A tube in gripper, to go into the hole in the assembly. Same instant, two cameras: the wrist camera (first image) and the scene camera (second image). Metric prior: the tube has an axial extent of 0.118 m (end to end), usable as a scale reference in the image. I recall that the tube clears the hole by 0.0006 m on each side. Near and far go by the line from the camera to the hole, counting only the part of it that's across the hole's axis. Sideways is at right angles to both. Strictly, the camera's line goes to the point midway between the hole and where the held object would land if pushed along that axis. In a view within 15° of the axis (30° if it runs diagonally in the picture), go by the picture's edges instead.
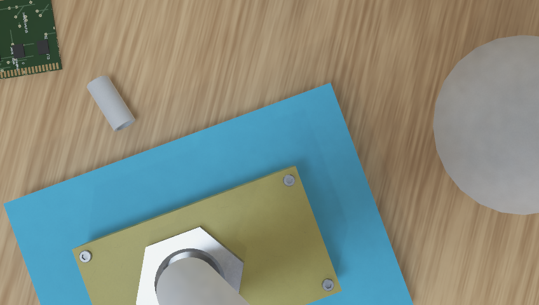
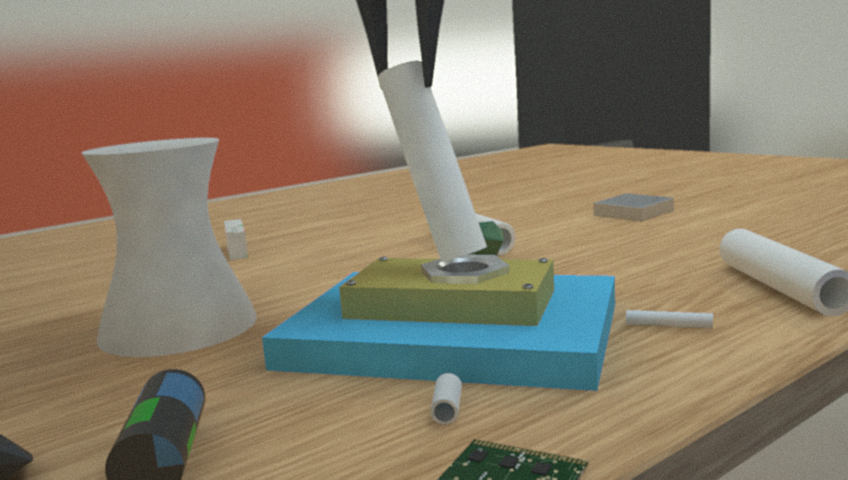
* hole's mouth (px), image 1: [189, 283]
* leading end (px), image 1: [187, 288]
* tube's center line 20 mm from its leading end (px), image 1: [196, 301]
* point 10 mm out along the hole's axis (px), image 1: [186, 289]
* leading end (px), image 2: [463, 254]
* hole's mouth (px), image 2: [464, 264]
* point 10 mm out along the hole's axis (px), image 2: [463, 248]
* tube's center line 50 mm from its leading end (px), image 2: [436, 176]
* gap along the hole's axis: 6.5 mm
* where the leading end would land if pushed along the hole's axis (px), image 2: [464, 264]
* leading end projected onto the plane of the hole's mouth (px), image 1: [190, 284]
